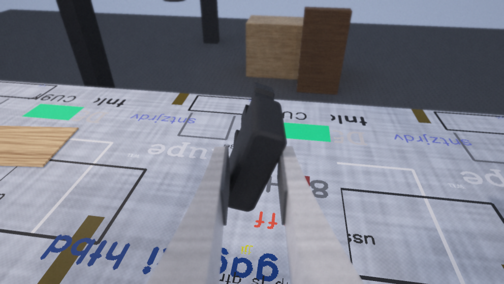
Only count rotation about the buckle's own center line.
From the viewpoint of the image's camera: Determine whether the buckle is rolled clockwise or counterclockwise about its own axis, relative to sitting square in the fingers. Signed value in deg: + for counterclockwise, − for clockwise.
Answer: -19
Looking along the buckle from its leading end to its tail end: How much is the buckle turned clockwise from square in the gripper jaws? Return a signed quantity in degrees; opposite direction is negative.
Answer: -19
